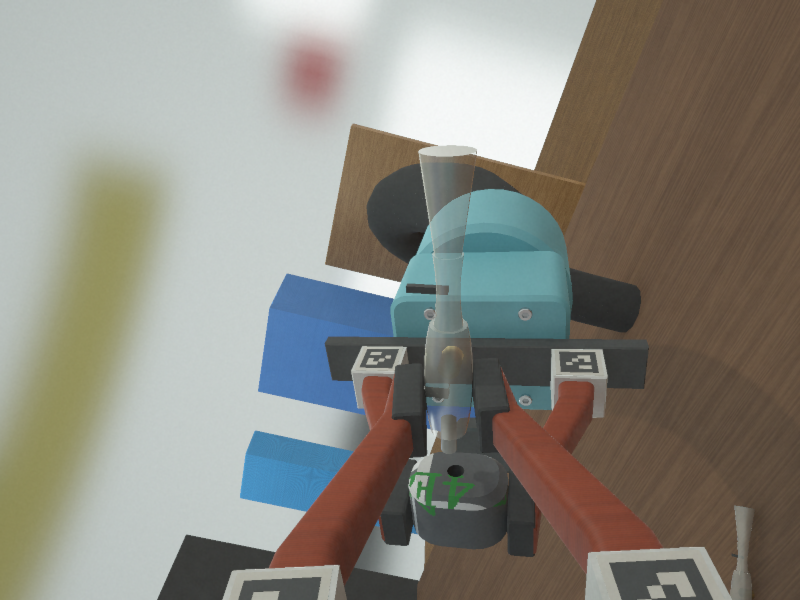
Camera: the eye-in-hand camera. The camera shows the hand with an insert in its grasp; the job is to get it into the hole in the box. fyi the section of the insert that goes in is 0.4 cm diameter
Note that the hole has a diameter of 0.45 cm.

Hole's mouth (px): (455, 470)
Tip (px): (448, 449)
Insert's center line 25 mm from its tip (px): (448, 365)
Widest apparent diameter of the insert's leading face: 15 px
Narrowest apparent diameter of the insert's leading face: 10 px
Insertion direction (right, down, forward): [0.10, 0.88, 0.46]
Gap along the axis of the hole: 7.5 mm
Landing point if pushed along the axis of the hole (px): (450, 471)
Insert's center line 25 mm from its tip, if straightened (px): (442, 368)
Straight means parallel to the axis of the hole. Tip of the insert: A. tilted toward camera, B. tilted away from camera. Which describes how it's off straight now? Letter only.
A
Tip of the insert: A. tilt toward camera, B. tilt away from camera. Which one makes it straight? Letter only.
B
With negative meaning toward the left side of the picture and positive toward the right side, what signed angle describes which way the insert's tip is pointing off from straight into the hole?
-4°
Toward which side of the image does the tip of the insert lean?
Left
